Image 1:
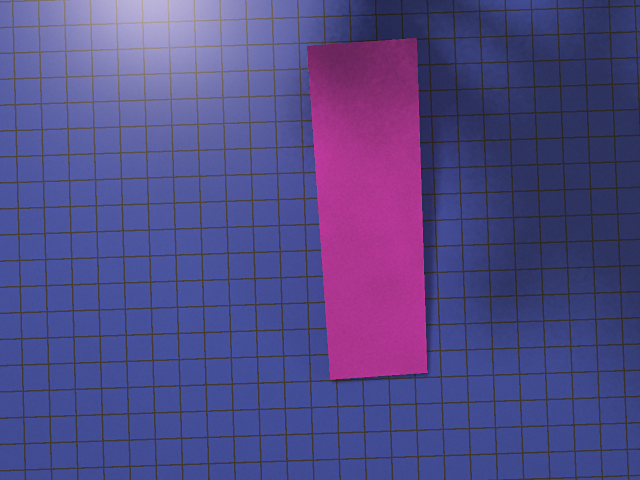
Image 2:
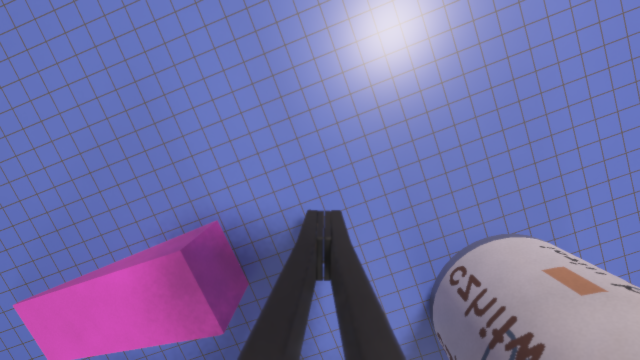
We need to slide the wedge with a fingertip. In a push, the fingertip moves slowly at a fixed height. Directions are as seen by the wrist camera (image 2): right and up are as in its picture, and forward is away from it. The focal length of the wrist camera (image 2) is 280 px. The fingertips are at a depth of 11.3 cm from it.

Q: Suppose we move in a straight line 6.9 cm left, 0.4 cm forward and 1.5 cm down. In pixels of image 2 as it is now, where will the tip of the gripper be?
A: [158, 262]

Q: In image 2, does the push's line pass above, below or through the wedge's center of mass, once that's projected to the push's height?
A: Above it

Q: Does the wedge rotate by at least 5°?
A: Yes
